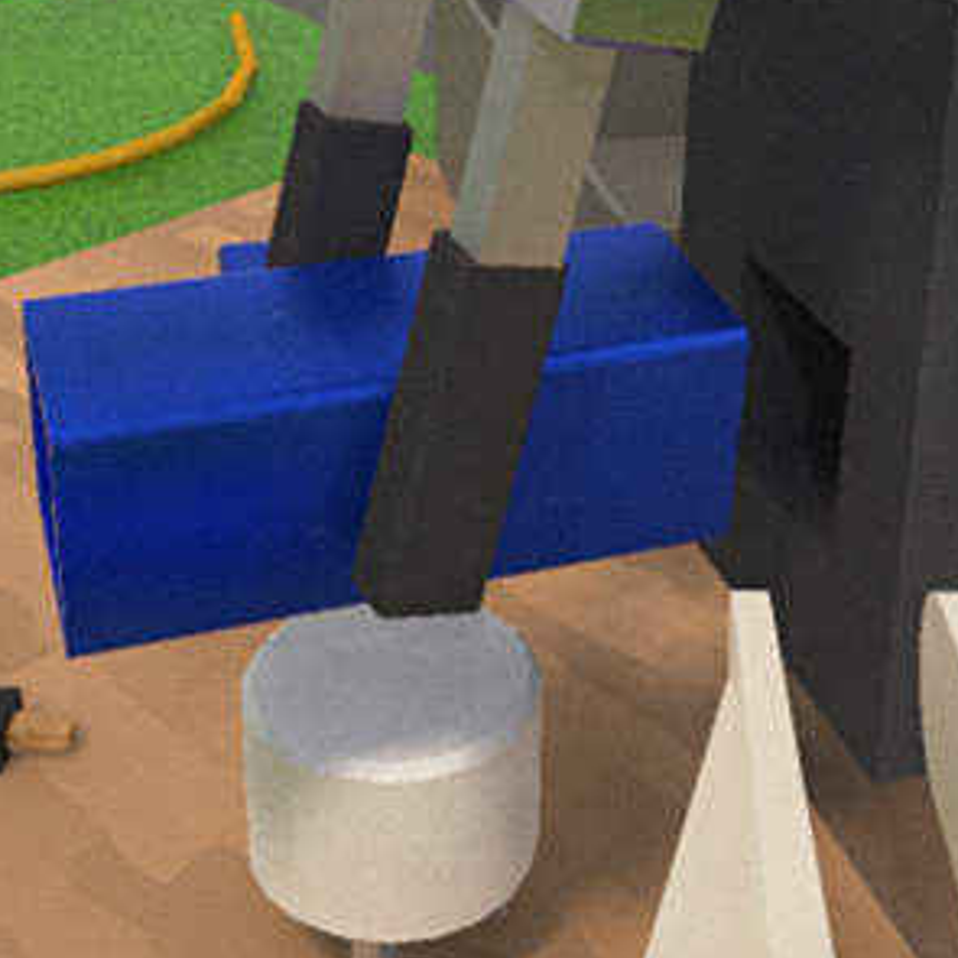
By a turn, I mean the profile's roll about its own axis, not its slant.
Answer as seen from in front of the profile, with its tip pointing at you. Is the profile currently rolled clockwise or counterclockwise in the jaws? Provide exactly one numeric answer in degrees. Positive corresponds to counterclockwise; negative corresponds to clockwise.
+3
